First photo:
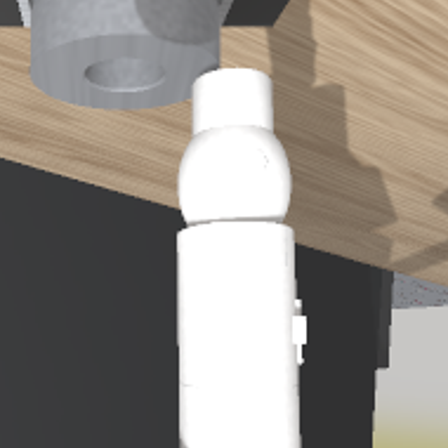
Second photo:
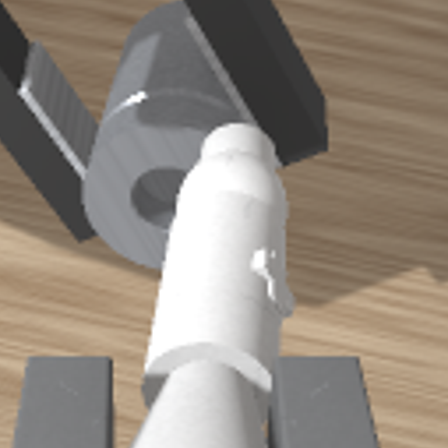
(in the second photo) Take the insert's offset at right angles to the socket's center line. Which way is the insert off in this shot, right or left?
It's off to the right.

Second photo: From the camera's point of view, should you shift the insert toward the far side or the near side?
The far side

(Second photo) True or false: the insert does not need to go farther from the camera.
False

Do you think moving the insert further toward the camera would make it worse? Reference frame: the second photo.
Yes
